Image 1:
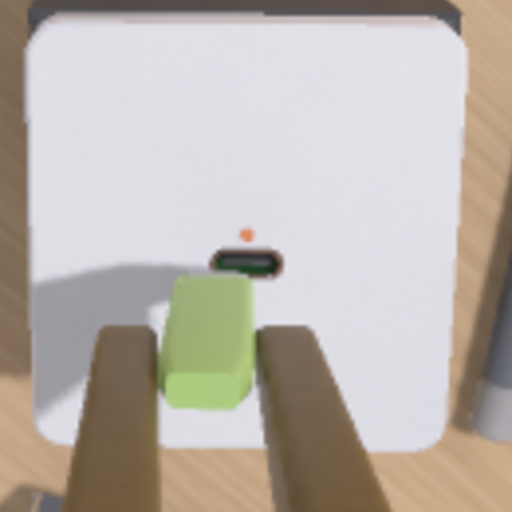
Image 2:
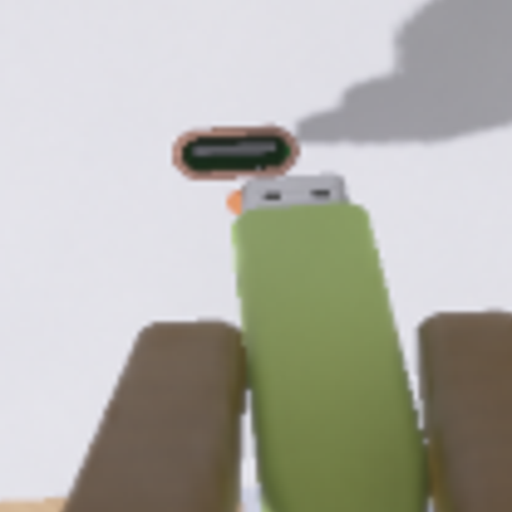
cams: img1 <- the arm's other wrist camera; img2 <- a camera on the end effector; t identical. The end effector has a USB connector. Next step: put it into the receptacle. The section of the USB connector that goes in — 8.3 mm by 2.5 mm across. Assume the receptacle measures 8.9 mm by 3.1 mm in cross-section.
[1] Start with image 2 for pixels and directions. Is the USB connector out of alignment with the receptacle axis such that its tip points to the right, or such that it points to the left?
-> left
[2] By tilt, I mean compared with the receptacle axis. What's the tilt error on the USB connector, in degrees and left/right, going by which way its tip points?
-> 2.5° left
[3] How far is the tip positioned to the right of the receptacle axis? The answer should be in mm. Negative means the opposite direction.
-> 4.4
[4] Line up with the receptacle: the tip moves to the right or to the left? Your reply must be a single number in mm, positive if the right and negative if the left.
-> -4.4
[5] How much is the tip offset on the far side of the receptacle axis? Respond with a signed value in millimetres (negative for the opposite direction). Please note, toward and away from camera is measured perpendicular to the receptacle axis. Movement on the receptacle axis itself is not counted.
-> 0.2
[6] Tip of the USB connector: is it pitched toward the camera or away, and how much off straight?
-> Toward, 5.5°
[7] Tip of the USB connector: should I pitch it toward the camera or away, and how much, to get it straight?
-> Away, 5.5°
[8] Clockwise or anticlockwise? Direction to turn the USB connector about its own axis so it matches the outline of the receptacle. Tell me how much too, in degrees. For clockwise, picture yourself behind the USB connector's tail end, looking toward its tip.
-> 0.0°
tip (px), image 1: [215, 280]
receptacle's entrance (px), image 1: [246, 264]
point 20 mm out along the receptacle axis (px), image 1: [252, 318]
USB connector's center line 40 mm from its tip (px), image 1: [204, 378]
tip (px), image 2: [293, 188]
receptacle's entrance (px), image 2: [235, 153]
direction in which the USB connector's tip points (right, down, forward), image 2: [-0.11, -0.54, 0.83]
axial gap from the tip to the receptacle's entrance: 7.3 mm
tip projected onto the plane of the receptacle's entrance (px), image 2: [290, 152]
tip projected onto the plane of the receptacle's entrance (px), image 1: [214, 262]
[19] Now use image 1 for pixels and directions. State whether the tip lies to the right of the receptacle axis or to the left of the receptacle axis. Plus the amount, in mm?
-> left, 4.4 mm
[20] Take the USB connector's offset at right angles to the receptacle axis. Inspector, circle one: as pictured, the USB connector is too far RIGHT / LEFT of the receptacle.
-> Left
